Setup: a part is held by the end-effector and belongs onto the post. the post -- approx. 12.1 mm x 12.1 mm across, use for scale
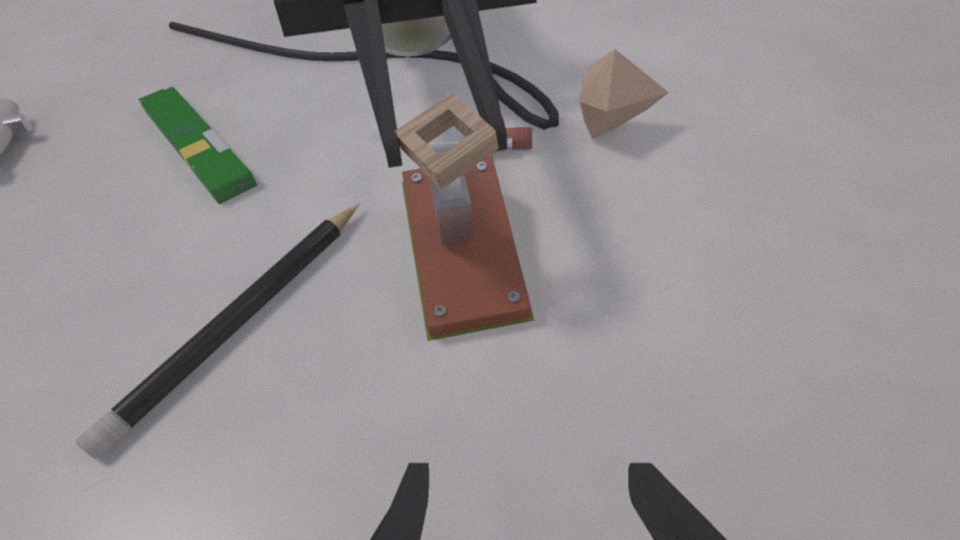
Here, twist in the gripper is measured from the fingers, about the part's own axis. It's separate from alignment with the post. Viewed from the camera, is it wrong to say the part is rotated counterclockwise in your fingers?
No
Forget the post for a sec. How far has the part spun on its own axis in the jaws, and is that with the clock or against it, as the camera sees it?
27 degrees against the clock
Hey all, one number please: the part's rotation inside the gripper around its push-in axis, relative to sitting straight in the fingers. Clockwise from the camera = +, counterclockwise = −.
-27°
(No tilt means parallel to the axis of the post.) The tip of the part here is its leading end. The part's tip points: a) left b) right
b
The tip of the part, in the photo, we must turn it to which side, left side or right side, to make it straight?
left
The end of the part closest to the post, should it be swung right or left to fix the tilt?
It should be swung left.
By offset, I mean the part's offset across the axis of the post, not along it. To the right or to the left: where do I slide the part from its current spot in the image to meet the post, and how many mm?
To the left, 1 mm
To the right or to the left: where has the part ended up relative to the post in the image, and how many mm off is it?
To the right, 1 mm
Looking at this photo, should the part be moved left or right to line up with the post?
It should be moved left.
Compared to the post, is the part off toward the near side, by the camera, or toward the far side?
Toward the far side, 3 mm.
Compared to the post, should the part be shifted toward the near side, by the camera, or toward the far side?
Toward the near side, 3 mm.
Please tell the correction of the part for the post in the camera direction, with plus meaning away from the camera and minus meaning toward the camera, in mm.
-3 mm
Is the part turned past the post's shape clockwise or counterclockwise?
counterclockwise
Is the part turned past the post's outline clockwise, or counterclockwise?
counterclockwise
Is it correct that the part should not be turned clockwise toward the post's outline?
No
